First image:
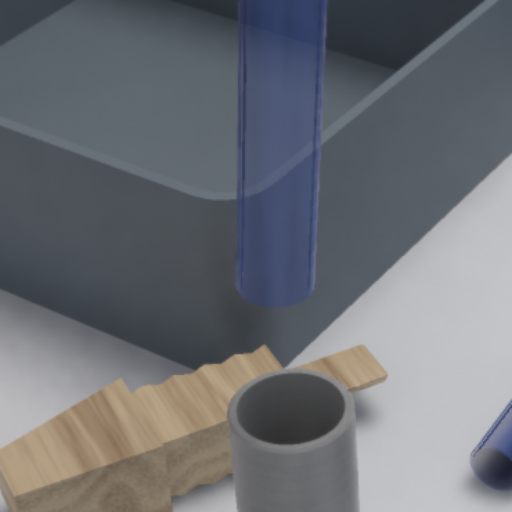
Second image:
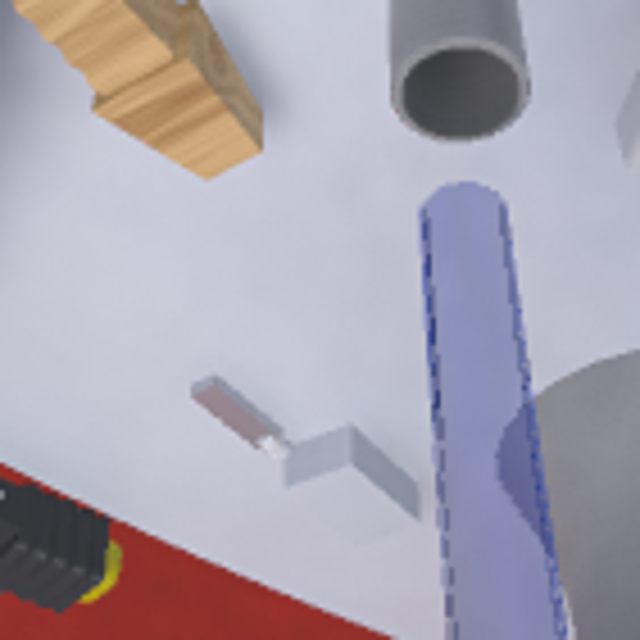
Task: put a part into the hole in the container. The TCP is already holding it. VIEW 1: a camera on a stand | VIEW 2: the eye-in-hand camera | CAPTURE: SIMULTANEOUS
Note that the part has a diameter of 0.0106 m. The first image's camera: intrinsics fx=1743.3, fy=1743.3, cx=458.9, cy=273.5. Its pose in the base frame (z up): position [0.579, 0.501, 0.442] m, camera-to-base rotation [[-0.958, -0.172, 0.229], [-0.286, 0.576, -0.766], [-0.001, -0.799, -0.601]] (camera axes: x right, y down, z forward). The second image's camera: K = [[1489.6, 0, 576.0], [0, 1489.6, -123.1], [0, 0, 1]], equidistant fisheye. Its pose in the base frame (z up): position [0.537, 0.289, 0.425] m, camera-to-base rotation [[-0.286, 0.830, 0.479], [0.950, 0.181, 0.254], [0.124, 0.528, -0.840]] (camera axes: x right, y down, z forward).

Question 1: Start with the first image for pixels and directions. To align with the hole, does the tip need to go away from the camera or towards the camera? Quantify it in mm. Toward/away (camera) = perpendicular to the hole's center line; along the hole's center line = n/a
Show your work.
The first image: tip at (275, 283), hole at (290, 408)
The second image: tip at (463, 216), hole at (460, 93)
Let g be the gap along the axis, d the offset away from the first image's camera, and s the offset to the right in the first image
s ≈ -0.8 mm
In the first image it looks 17.0 mm out along the axis: 0.75 g + 0.66 d = 17.0
In the second image it looks -1.2 mm across the axis (right is positive): -0.99 d - 0.1 s = -1.2
Solving: g = 21.5 mm, d = 1.3 mm
=> 1.3 mm towards

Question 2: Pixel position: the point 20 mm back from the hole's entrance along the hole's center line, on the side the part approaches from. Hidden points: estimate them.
(282, 297)

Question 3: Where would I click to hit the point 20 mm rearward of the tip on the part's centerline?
(278, 160)

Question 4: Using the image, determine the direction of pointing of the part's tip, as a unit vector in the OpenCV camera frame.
[-0.09, 0.80, 0.60]

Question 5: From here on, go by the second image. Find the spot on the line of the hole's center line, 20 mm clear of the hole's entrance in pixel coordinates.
(471, 201)

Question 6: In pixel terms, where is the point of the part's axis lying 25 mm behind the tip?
(478, 366)

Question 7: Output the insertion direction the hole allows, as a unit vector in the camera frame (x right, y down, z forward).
[-0.12, -0.53, 0.84]

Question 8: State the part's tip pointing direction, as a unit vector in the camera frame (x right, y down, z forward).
[-0.12, -0.45, 0.88]

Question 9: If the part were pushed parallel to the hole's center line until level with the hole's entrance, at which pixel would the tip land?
(452, 100)

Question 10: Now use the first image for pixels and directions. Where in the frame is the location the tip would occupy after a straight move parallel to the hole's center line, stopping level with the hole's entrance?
(284, 402)
